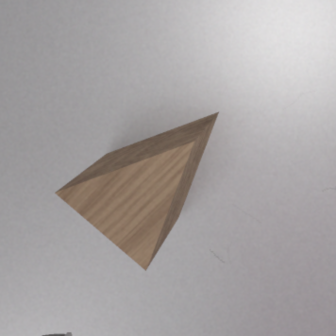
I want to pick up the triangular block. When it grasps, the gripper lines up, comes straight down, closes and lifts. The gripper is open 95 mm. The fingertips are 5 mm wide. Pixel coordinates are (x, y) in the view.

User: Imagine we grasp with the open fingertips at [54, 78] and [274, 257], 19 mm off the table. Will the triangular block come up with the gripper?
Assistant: Yes.
